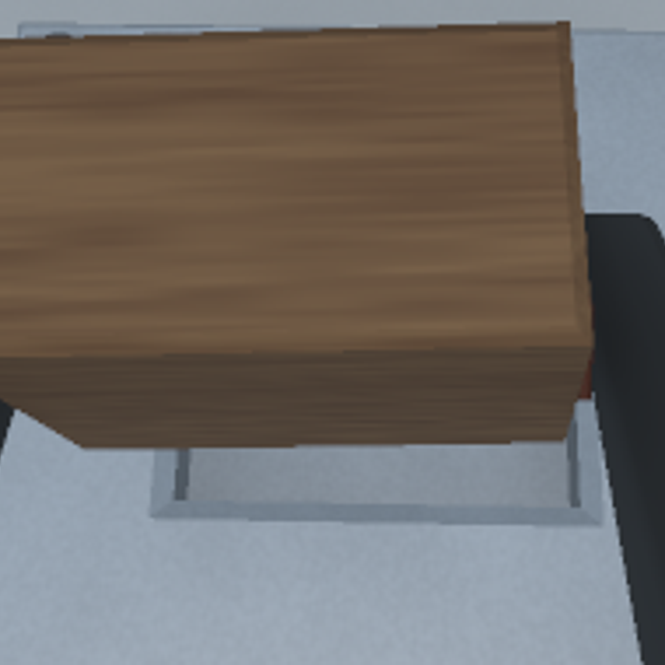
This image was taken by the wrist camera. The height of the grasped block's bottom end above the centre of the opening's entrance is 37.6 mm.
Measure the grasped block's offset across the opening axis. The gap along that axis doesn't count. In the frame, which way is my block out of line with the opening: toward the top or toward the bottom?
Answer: bottom
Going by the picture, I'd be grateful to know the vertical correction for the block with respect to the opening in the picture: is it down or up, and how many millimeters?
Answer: Up, 3.5 mm
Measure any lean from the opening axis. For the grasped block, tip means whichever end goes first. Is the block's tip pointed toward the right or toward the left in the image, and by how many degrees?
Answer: Toward the right, 3°
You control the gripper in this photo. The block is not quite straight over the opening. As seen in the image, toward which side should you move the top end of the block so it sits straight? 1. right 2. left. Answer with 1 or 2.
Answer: 1
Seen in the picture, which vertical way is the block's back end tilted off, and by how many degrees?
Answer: Down, 3°
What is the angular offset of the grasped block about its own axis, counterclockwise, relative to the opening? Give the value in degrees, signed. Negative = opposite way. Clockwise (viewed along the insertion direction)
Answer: 1
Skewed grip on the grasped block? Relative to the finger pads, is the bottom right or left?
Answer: Right
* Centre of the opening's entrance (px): [378, 380]
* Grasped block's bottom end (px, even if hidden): [325, 321]
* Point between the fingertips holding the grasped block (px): [313, 248]
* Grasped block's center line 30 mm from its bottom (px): [281, 221]
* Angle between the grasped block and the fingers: 45°
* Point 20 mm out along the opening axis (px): [375, 331]
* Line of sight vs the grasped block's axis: 13°
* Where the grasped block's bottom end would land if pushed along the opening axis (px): [340, 417]
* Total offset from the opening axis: 5.2 mm
